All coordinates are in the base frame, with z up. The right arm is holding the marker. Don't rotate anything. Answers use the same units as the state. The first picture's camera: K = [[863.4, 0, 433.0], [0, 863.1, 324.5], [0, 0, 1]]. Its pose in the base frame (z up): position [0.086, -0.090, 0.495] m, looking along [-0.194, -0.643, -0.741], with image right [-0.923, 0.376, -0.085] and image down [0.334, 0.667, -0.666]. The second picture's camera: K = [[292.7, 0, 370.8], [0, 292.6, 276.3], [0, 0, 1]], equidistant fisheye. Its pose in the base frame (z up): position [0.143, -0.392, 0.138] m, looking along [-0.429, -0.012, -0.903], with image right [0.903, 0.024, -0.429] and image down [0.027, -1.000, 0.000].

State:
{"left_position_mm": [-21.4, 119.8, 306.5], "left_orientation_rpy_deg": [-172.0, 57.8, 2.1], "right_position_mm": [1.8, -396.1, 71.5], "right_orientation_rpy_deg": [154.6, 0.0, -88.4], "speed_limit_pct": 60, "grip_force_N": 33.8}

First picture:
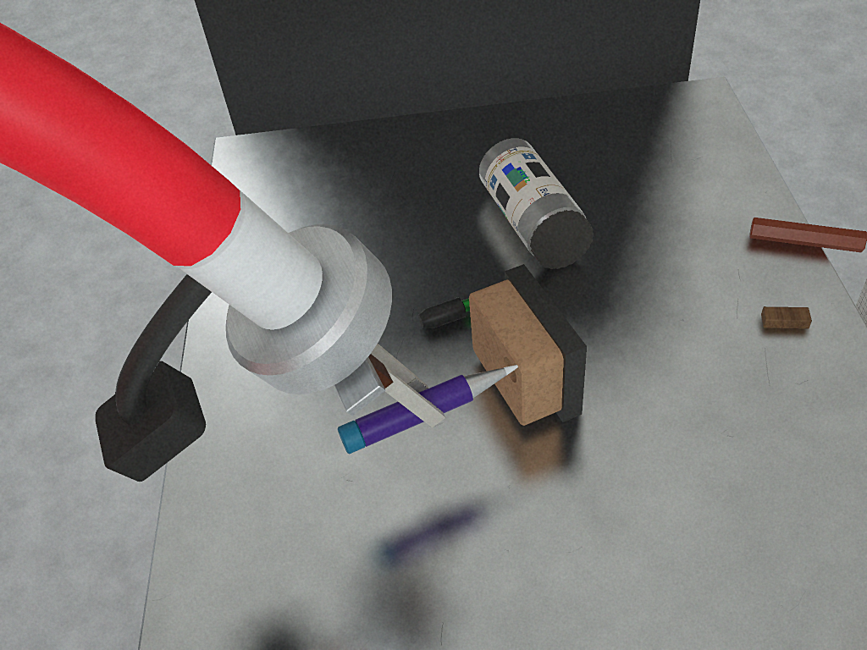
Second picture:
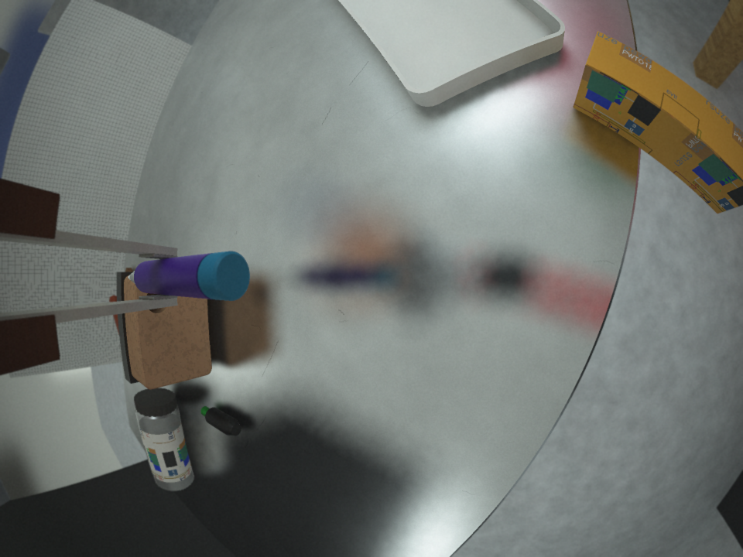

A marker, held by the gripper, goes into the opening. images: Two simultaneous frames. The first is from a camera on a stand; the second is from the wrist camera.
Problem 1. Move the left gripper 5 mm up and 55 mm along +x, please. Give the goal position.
[33.6, 119.8, 311.5]

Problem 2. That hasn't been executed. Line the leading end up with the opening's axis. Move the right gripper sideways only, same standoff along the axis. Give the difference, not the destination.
[0.4, -15.9, -22.6]
